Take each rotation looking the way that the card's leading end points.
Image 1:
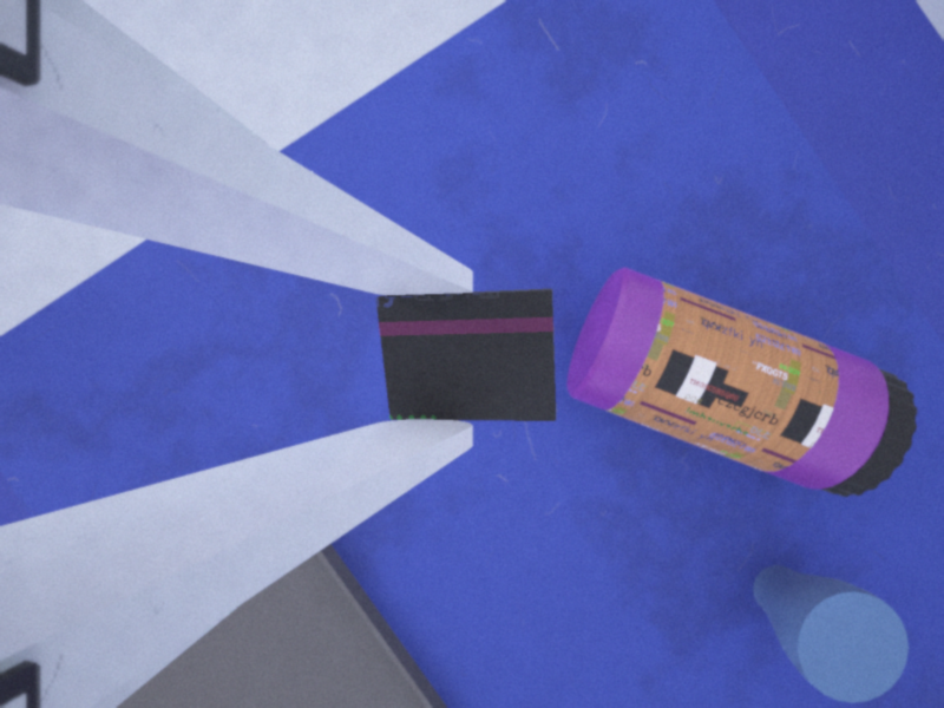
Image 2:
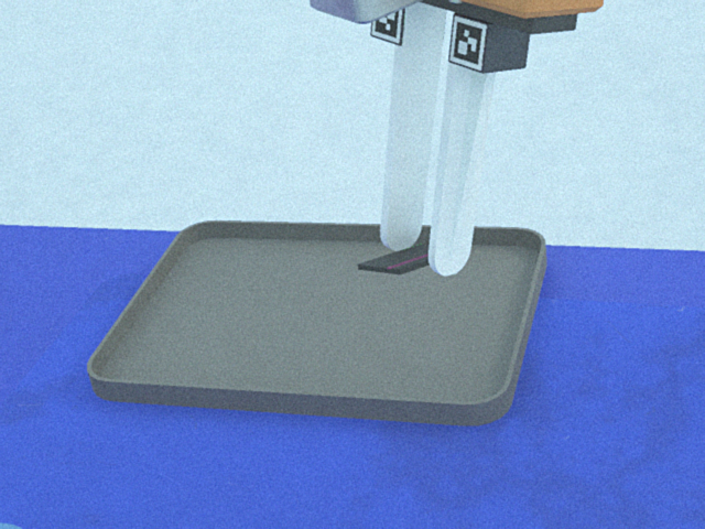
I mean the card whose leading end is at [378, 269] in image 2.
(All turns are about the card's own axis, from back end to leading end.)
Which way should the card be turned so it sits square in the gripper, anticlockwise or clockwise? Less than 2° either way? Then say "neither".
anticlockwise
